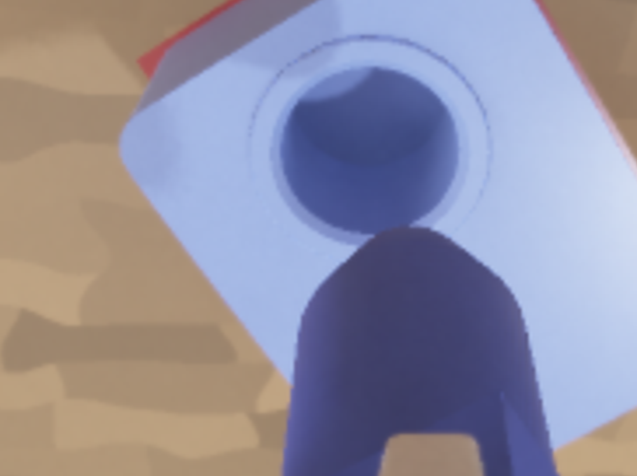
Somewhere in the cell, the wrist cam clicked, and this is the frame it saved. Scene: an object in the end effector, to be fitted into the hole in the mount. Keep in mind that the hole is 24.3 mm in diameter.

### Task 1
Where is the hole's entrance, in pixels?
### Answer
[370, 156]
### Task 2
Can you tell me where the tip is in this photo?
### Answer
[409, 282]
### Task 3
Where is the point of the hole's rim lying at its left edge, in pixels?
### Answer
[280, 161]
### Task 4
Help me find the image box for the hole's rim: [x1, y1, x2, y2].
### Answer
[280, 70, 459, 237]
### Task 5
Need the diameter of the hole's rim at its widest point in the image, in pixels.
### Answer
180 px
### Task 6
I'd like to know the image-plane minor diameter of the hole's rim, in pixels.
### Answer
167 px
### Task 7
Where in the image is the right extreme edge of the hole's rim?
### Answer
[460, 151]
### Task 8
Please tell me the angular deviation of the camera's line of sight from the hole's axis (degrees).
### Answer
21°
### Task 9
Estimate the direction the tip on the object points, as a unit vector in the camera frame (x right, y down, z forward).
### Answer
[-0.04, -0.39, 0.92]
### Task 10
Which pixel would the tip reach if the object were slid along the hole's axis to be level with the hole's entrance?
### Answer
[398, 152]
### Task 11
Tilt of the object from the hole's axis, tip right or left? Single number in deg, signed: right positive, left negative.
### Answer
1
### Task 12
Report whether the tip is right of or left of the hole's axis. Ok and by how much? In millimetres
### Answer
Right, 4 mm
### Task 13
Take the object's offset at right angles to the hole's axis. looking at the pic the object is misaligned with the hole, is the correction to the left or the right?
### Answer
to the left
